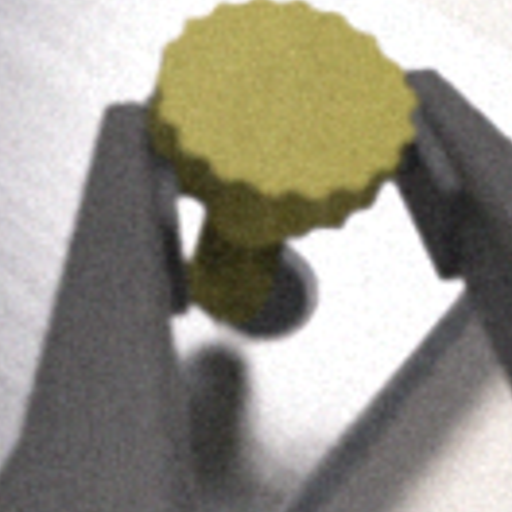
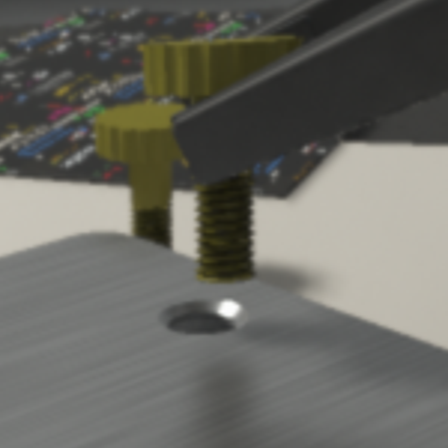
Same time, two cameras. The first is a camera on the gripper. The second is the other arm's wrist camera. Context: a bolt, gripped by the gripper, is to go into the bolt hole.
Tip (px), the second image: (225, 278)
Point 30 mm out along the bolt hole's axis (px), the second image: (201, 86)
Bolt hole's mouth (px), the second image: (202, 317)

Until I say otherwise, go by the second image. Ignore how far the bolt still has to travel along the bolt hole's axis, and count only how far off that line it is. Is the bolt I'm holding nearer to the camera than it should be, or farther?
It's nearer than it should be.

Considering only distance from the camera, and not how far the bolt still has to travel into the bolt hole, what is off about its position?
It is too close to the camera
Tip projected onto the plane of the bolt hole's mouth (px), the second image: (225, 327)
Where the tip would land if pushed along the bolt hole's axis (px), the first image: (226, 321)
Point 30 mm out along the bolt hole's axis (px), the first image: (266, 104)
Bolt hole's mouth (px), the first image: (260, 289)
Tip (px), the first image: (225, 287)

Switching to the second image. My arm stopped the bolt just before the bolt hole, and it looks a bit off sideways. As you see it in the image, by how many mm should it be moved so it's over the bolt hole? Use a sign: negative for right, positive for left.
+3 mm

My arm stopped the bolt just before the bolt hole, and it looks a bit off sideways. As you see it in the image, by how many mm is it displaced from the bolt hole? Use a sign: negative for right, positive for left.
-3 mm
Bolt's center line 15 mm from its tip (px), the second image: (223, 157)

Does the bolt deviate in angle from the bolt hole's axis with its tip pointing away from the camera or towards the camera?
Towards

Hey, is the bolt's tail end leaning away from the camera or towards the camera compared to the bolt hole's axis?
Away
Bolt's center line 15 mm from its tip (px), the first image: (253, 194)
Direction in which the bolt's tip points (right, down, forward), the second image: [0.05, 0.93, 0.36]
